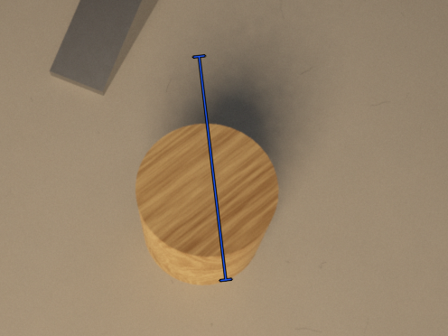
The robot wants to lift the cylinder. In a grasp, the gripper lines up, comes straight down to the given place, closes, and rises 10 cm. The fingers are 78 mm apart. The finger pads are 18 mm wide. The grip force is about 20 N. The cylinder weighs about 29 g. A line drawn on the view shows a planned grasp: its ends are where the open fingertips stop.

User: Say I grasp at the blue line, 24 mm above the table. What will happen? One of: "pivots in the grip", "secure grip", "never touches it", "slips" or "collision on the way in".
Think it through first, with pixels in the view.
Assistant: Open fingertips: (199, 56) and (225, 279)
Way in: clear.
The fingers overlap it by 13 mm from their tips.
Width at the pads: 40 mm
Once gripped, the pads press on it head-on.
Weight: about 29 g
Center of mass: (204, 208), 4 mm horizontally from the middle of where it's gripped
The pads can hold that.
Answer: secure grip
